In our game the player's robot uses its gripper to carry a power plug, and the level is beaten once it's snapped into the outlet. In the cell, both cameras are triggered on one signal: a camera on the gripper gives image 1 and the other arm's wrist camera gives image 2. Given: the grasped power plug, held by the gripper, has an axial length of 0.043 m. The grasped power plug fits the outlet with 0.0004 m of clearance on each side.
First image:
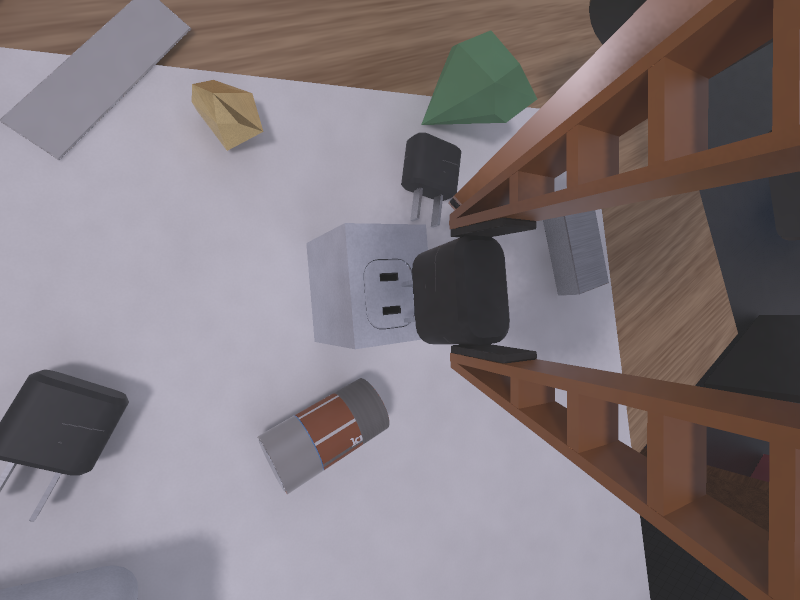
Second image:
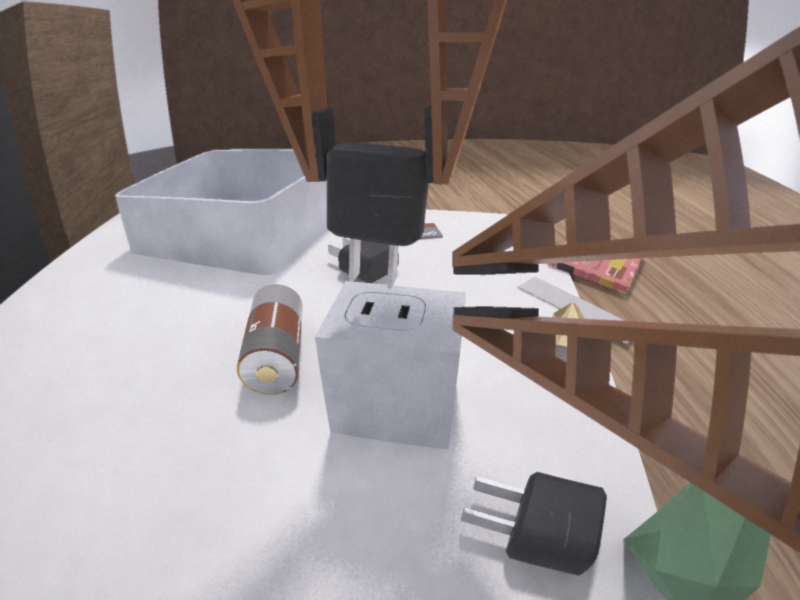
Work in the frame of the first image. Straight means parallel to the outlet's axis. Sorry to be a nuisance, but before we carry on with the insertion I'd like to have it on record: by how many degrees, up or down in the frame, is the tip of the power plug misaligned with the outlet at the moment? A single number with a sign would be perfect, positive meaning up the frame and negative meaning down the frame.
-4°
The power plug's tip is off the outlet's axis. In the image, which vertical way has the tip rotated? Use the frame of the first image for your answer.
Down
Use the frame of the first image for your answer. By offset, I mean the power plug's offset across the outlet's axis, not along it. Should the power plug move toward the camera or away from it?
toward
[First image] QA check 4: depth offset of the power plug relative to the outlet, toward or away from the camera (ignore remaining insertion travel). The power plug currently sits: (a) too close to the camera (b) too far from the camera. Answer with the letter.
b
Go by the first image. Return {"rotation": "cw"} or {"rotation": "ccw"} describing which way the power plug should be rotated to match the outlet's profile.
{"rotation": "ccw"}
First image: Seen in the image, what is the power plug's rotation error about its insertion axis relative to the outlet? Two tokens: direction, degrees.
clockwise 3
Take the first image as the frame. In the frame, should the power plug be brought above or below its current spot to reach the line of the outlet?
Above
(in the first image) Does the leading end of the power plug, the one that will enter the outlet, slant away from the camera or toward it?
away
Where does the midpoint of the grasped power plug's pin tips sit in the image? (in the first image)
(410, 302)
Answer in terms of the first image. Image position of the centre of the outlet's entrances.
(390, 293)
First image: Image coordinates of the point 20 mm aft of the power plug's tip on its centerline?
(439, 296)
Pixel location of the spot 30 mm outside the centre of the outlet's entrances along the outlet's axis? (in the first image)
(435, 289)
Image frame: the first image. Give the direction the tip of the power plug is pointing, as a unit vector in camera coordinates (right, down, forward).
[-0.45, 0.09, 0.89]
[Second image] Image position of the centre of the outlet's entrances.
(385, 309)
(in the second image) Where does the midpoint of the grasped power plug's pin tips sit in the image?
(372, 281)
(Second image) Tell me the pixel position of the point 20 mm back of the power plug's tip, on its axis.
(375, 223)
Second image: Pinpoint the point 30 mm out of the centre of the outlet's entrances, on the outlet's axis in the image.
(384, 228)
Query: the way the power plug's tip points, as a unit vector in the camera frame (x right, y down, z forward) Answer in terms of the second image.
[-0.07, 0.85, 0.51]
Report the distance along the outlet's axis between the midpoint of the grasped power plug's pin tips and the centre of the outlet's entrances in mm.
12 mm
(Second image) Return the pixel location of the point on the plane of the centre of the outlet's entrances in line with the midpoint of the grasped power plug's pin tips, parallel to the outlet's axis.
(374, 310)
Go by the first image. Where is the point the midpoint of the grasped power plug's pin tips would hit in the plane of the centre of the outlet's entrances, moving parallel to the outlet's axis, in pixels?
(394, 303)
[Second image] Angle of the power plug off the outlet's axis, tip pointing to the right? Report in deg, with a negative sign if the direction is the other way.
-4
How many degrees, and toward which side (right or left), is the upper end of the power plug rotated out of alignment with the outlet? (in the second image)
4° to the right
